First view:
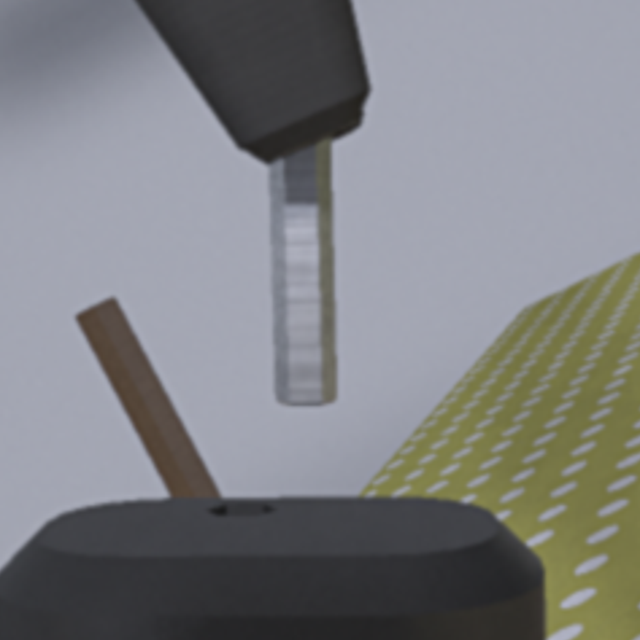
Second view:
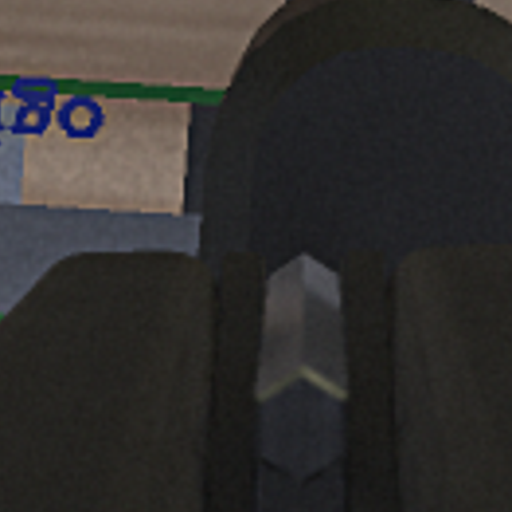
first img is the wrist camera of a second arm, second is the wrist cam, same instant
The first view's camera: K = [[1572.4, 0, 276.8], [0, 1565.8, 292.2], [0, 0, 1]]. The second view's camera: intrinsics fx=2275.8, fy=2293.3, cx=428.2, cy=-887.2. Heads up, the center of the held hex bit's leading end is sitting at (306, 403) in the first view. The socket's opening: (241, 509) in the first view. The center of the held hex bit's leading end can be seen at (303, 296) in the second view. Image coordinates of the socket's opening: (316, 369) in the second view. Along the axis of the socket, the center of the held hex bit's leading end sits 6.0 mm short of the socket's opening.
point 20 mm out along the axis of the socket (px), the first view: (231, 160)
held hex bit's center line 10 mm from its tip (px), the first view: (302, 229)
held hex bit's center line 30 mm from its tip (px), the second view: (302, 424)
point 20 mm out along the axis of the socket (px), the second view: (321, 456)
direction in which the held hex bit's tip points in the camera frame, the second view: [-0.05, 0.34, 0.94]
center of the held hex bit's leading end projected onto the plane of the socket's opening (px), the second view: (302, 279)
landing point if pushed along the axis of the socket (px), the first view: (309, 506)
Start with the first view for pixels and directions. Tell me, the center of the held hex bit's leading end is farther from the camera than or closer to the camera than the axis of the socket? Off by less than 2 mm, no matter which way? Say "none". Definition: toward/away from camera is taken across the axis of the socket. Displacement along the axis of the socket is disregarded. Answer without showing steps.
none
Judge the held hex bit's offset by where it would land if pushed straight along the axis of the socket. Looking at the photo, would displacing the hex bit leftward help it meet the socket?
Yes
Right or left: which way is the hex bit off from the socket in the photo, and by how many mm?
Right, 3.9 mm
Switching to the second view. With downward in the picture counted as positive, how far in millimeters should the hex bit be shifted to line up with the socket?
+3.9 mm
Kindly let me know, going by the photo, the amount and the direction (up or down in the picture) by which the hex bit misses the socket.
Up, 3.9 mm
